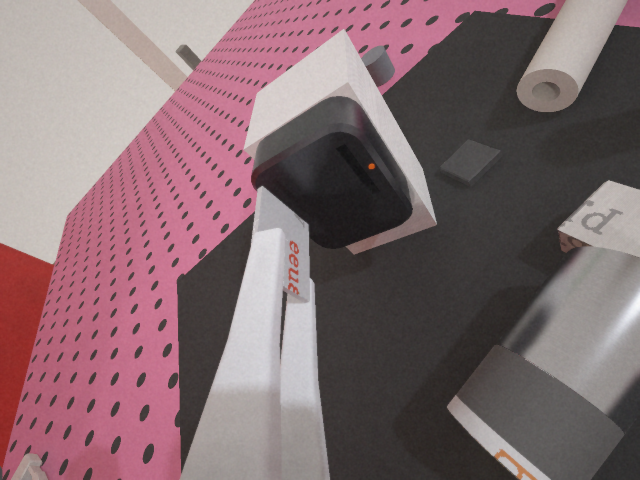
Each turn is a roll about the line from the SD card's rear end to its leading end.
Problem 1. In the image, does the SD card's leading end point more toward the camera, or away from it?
Away
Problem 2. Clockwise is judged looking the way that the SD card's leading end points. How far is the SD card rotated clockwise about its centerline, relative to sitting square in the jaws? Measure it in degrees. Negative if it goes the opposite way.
-20
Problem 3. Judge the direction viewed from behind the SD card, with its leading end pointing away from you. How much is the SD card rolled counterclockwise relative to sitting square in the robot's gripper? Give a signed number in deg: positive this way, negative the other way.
20
